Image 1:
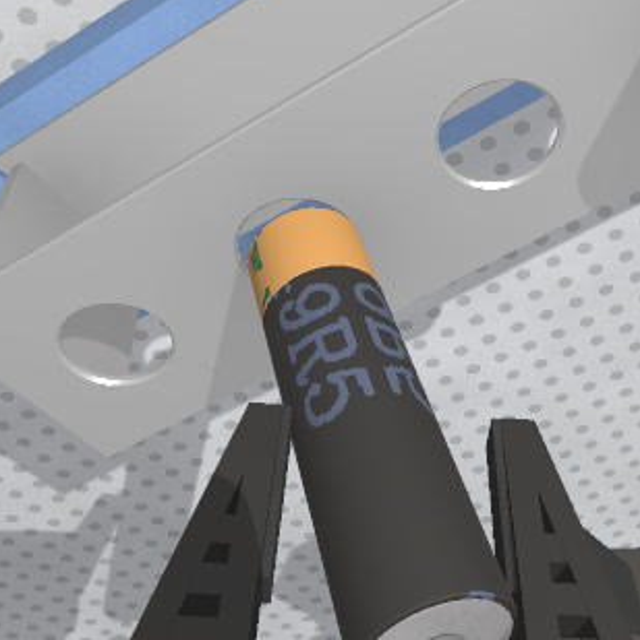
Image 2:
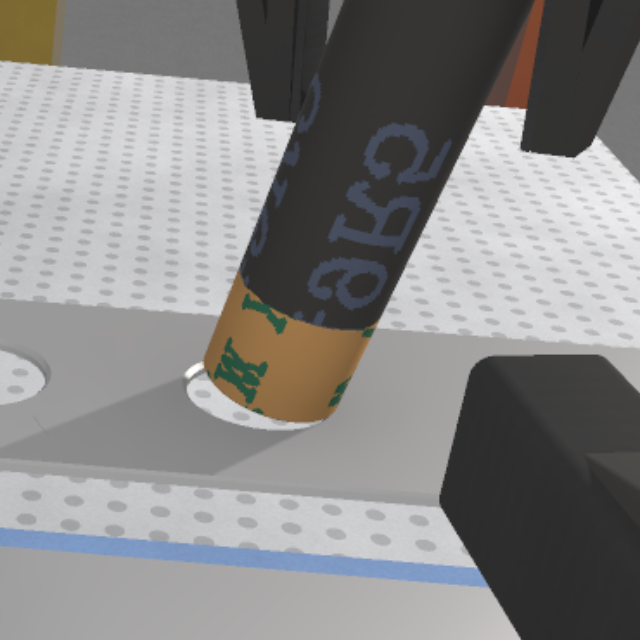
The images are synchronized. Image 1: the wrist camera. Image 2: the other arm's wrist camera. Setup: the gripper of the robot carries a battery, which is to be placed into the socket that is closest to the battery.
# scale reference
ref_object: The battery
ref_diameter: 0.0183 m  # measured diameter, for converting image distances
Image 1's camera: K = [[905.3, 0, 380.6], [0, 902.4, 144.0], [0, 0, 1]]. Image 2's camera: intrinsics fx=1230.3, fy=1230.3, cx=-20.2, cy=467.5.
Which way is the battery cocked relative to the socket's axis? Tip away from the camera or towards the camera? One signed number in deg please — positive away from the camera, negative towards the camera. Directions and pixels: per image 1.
1

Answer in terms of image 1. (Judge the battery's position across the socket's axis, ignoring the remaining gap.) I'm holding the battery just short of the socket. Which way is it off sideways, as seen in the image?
Right.

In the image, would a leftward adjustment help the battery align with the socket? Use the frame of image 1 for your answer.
Yes

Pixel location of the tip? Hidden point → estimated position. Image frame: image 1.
(303, 252)

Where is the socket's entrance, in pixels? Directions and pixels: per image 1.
(296, 247)

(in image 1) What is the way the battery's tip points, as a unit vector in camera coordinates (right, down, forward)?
[-0.28, -0.53, 0.80]

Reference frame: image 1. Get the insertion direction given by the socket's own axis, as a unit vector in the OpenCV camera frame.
[-0.09, -0.56, 0.82]

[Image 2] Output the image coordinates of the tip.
(269, 382)

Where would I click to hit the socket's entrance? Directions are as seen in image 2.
(258, 391)

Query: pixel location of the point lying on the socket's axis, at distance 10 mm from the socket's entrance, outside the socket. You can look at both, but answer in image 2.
(271, 322)

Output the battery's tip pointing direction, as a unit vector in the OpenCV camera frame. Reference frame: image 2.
[-0.21, 0.77, 0.61]

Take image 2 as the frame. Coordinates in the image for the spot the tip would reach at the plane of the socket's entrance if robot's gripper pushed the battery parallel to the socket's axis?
(267, 393)

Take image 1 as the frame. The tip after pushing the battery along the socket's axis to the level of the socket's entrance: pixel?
(303, 245)

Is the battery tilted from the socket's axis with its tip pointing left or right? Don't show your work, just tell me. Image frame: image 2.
Left

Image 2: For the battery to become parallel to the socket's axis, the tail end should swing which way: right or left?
Left
